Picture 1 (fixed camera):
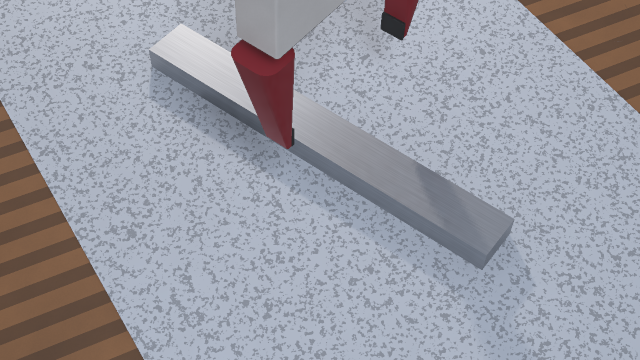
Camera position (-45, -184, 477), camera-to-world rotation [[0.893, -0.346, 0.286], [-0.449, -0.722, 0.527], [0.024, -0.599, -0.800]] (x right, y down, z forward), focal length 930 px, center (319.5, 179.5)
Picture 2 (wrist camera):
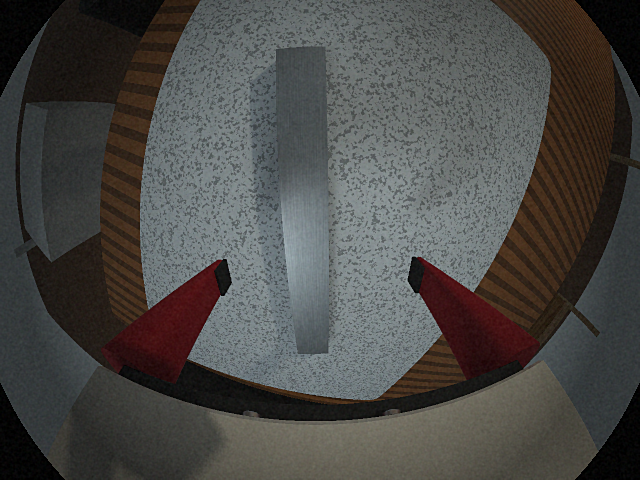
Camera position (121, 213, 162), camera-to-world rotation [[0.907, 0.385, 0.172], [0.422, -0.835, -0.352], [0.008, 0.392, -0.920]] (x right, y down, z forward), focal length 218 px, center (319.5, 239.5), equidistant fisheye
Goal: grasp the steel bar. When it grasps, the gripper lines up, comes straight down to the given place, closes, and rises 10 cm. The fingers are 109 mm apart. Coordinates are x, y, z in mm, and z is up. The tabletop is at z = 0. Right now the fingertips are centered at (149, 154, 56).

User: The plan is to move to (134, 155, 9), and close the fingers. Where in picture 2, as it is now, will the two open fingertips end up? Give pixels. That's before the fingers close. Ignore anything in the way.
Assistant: (233, 232) and (373, 230)

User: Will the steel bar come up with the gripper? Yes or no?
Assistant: Yes

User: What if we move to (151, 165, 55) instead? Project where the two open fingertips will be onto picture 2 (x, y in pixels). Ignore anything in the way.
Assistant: (236, 255) and (420, 253)

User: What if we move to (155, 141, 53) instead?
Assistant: (234, 287) and (403, 285)
